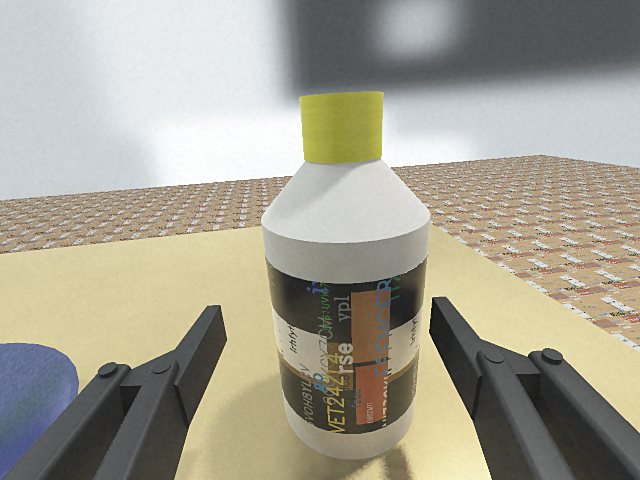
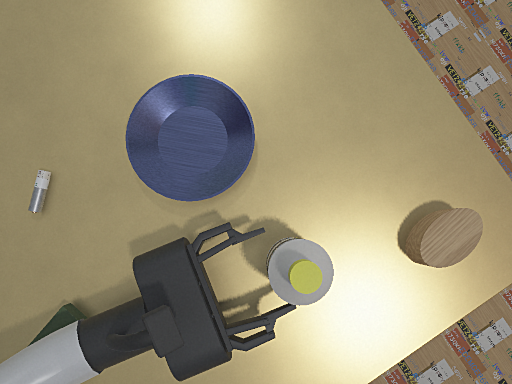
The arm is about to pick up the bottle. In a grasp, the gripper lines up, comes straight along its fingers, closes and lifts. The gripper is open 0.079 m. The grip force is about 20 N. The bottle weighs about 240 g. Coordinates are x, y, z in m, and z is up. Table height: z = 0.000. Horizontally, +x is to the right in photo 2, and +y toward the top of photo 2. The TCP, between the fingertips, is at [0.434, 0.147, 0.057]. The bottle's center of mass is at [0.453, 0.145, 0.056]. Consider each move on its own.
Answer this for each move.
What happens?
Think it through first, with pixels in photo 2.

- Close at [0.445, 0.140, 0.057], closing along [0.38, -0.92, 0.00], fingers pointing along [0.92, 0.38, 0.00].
Open fingertips: [275, 238] and [304, 308]
Their height above the table: 0.057 m
Way in: clear.
The fingers overlap it by 0.023 m from their tips.
Width at the pads: 0.059 m
Once gripped, the pads press on it about 20° from head-on.
Weight: about 240 g
Center of mass: [296, 268]
The pads can hold that.
Answer: It's held firmly, and lifts cleanly.

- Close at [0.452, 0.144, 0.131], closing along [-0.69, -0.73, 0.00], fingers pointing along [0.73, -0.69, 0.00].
Open fingertips: [273, 311] and [334, 244]
Their height above the table: 0.131 m
Way in: clear.
The fingers overlap it by 0.014 m from their tips.
Width at the pads: 0.027 m
Once gripped, the pads press on it head-on.
Weight: about 240 g
Center of mass: [296, 268]
The pads can hold that.
Answer: It's held firmly, and lifts cleanly.

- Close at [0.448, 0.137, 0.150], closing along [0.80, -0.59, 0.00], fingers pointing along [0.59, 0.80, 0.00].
Open fingertips: [264, 260] and [341, 318]
Their height above the table: 0.150 m
Way in: clear.
Between the pads: nothing. They close 0.005 m to the side of it.
Answer: The fingers miss it, and close on air.

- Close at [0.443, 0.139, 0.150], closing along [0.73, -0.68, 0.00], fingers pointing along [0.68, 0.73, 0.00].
Open fingertips: [261, 254] and [332, 320]
Their height above the table: 0.150 m
Way in: clear.
Between the pads: nothing. They close 0.006 m to the side of it.
Answer: The fingers miss it, and close on air.
